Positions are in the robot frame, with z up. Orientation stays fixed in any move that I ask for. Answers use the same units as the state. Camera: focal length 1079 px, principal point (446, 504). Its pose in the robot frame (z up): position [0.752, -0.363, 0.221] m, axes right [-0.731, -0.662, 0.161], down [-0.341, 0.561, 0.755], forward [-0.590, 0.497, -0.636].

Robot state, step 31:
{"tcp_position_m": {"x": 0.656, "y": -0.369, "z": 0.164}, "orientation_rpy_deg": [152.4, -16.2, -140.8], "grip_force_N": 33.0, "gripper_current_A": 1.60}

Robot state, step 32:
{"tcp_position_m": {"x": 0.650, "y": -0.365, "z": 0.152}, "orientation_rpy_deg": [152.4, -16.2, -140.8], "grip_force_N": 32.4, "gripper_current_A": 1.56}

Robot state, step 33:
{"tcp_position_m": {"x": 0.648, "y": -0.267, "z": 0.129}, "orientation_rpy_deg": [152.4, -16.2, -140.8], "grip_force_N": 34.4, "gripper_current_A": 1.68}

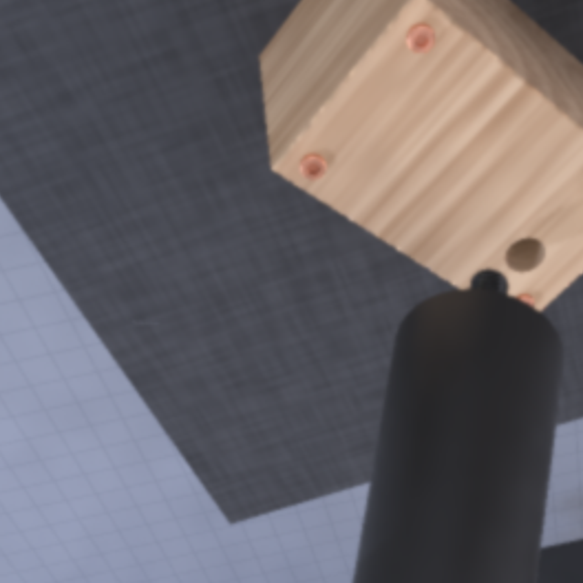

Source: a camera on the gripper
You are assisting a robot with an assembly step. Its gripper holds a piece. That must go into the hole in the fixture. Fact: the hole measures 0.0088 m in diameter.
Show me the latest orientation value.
[152.4, -16.2, -140.8]

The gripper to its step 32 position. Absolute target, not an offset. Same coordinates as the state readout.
{"x": 0.650, "y": -0.365, "z": 0.152}

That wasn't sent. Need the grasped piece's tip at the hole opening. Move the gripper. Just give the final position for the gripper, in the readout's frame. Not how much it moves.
{"x": 0.641, "y": -0.273, "z": 0.120}

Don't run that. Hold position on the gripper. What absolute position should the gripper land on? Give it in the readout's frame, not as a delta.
{"x": 0.648, "y": -0.267, "z": 0.129}
